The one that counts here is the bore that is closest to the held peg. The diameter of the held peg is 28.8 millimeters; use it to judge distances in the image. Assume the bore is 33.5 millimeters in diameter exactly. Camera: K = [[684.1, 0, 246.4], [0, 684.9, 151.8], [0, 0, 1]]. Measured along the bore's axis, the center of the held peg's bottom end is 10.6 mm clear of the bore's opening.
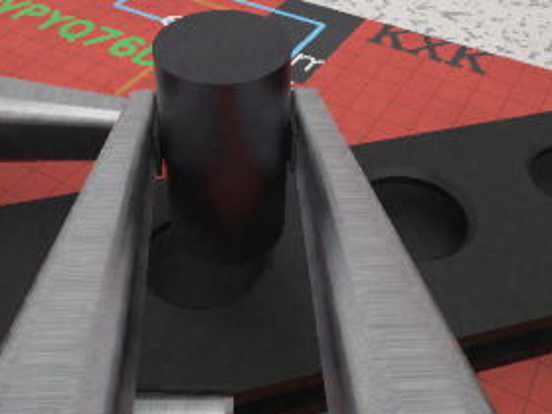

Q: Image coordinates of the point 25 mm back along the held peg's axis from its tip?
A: [225, 145]
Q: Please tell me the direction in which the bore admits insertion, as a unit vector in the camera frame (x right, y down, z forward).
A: [-0.01, 0.77, 0.64]
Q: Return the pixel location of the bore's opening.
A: [203, 250]
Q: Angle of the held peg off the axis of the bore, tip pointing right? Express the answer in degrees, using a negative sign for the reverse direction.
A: +1
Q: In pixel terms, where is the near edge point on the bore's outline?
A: [203, 301]
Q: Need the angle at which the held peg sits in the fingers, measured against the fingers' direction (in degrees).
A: 89
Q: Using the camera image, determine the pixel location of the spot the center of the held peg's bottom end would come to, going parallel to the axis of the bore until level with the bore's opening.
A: [228, 249]
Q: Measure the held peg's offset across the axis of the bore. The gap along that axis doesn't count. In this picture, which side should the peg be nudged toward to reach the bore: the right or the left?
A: It should be nudged toward the left.
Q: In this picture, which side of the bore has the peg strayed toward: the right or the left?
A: It has strayed toward the right.
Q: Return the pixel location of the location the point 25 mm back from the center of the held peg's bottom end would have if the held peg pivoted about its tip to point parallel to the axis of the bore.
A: [227, 144]
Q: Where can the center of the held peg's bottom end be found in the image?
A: [227, 221]
